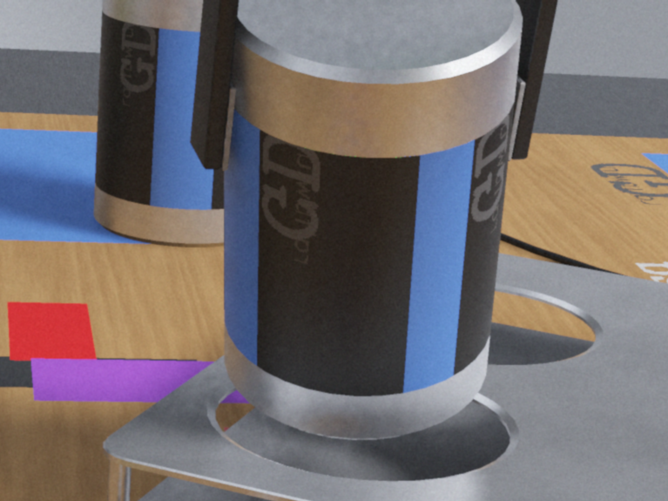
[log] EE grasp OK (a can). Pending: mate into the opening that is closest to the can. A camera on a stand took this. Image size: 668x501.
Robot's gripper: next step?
Swing the can's back end 17 deg farther from the camera, pivoting on its lower end. Shift the can 3.1 mm right and 9.2 mm closer to the camera. Then push it straight in.
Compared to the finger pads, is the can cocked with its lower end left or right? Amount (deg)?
right, 6 deg
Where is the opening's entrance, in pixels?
(363, 418)
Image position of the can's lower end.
(355, 361)
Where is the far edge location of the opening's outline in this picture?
(367, 368)
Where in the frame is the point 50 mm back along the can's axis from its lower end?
(364, 182)
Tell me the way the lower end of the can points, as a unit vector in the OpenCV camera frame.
[-0.03, 0.81, 0.59]
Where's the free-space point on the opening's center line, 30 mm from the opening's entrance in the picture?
(374, 297)
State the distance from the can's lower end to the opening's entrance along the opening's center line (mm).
10.5 mm
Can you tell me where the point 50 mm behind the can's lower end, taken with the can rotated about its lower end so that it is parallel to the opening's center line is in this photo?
(373, 157)
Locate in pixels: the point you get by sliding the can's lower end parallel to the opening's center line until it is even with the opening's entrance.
(351, 402)
